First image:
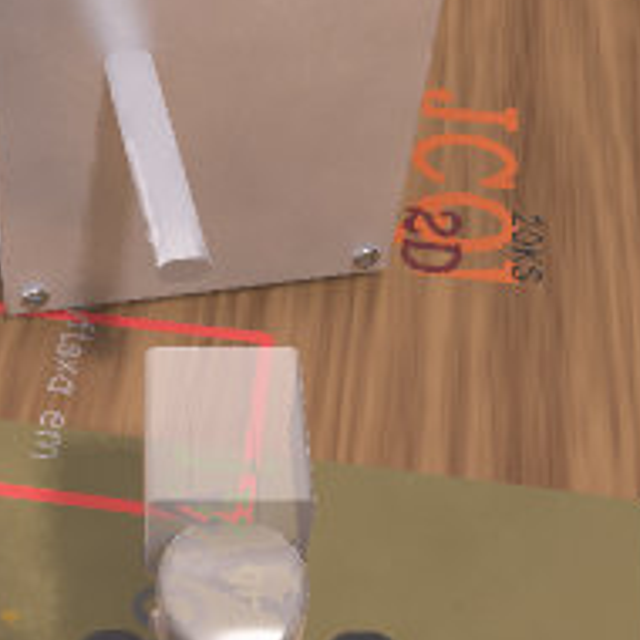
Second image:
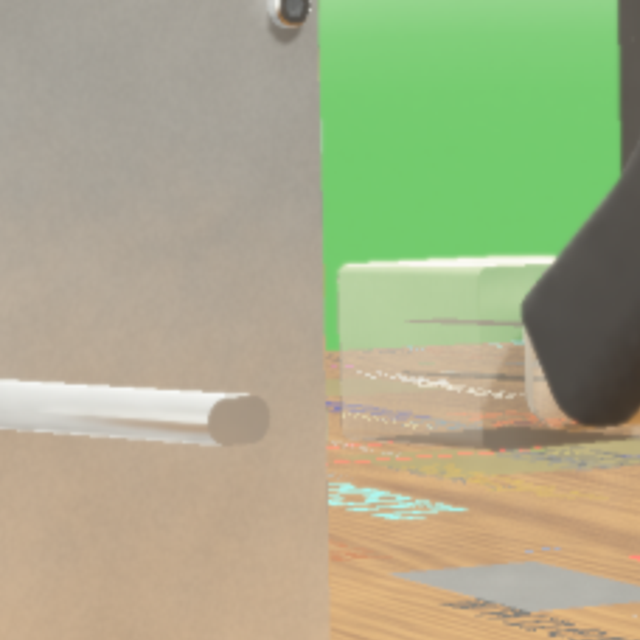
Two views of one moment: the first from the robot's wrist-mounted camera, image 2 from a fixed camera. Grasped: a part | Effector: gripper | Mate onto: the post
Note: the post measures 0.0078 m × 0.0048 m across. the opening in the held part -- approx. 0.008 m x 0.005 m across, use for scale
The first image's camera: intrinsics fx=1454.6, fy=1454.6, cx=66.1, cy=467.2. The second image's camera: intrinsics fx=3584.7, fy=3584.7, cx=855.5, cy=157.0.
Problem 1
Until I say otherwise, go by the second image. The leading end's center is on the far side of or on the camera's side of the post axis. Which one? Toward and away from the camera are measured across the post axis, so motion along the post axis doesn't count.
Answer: Camera's side

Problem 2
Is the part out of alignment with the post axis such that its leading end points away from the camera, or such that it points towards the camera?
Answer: Away

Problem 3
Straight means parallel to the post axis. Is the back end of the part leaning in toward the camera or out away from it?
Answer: toward

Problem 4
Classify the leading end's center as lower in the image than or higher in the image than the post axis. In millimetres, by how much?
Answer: Higher, 8.0 mm

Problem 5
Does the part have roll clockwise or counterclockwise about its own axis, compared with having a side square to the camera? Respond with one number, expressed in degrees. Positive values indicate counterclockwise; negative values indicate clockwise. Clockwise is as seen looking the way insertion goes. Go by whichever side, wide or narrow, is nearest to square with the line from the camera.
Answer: +5.5

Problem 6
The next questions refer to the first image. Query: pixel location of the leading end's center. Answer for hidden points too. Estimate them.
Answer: x=218, y=389

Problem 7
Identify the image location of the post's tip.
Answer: x=184, y=270

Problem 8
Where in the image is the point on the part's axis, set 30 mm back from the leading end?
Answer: x=229, y=587

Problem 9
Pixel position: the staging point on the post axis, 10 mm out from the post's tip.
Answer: x=197, y=321

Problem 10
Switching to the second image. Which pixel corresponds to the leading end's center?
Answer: x=426, y=346

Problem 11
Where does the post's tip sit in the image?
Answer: x=239, y=420

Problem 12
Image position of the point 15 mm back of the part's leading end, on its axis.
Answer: x=517, y=350

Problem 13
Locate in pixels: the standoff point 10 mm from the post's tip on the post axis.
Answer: x=305, y=425

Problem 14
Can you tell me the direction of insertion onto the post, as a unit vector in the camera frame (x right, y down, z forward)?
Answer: [-0.75, 0.01, 0.66]

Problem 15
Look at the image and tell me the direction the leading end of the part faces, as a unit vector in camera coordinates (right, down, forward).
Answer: [-0.63, 0.02, 0.78]

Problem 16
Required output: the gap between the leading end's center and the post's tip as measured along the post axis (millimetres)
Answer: 29.5 mm

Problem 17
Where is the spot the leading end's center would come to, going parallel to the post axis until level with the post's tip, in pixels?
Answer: x=224, y=337

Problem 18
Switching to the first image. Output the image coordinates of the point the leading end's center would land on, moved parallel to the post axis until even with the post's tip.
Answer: x=175, y=229
